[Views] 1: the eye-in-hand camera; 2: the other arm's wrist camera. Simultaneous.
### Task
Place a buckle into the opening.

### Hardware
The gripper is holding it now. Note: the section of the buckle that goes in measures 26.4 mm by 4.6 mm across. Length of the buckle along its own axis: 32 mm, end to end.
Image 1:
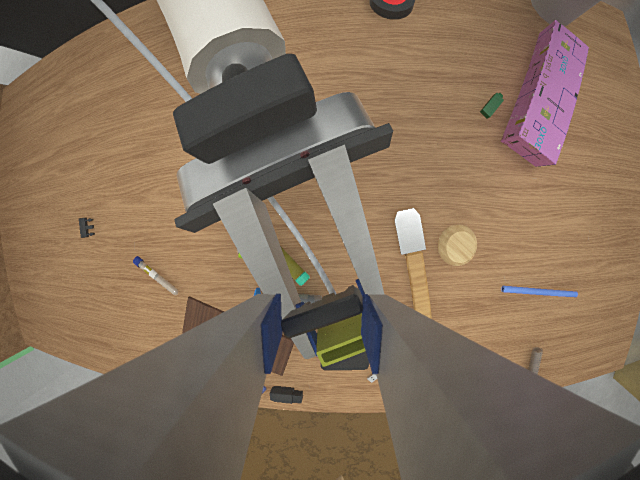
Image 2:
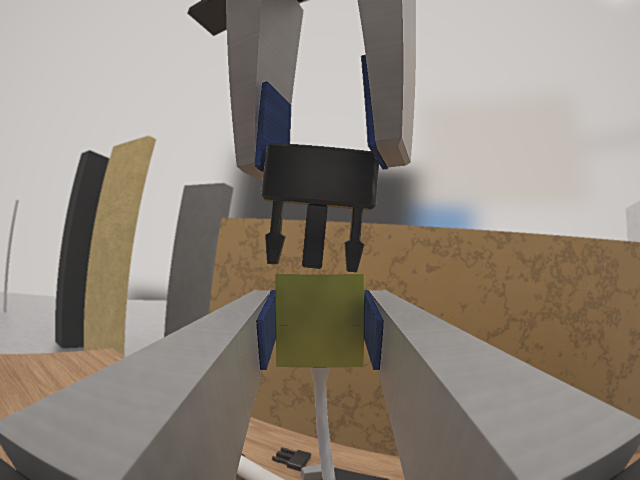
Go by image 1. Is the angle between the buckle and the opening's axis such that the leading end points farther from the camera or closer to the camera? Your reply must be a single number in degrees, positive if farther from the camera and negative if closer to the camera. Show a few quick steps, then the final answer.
Leading end at [330, 298]
30 mm back along its center line: [320, 316]
If it were straight, that would be at [332, 323]
The difference has a component of 8.5 px closer to the camera
At about 2.58 px/mm, that's 8.5 / 2.58 = 3.3 mm
Its back end leans asin(3.3 / 30) = 6° that way, so its leading end points farther from the camera
Answer: 6
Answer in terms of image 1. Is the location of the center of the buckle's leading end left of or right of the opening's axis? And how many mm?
left, 5.1 mm
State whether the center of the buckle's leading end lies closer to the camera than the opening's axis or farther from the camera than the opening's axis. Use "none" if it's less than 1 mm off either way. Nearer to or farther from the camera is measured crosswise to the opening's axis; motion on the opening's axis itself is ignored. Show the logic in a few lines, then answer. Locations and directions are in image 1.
Image 1: leading end at [330, 298], opening at [348, 349]
Image 2: leading end at [312, 267], opening at [319, 274]
Let g be the gap along the axis, d the offset away from image 1's camera, and s the offset to the right in image 1
s ≈ -5.1 mm
In image 1 it looks -23.8 mm out along the axis: 0.46 g + 0.89 d + 0.03 s = -23.8
In image 2 it looks 1.9 mm out along the axis: 1.0 g - 0.01 d = 1.9
Solving: g = 1.6 mm, d = -27.4 mm
Answer: closer
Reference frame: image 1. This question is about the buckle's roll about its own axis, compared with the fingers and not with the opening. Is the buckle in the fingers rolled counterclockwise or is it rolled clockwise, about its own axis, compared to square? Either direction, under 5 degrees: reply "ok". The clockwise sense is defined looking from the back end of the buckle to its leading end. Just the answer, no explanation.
counterclockwise
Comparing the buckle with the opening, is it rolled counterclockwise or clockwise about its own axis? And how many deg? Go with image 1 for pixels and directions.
clockwise, 1 degree
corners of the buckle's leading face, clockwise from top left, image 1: [305, 302], [353, 284], [357, 294], [308, 311]
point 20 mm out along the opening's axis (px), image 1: [352, 369]
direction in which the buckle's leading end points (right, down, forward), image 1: [0.15, -0.02, 0.99]
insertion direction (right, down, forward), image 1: [0.01, -0.11, 0.99]
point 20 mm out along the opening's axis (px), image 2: [319, 219]
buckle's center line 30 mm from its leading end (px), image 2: [322, 156]
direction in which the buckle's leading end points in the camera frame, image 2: [-0.09, 1.00, 0.01]
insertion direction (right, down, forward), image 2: [0.00, 0.99, -0.13]
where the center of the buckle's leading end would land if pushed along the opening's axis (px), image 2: [312, 273]
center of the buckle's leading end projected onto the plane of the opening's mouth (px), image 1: [330, 297]
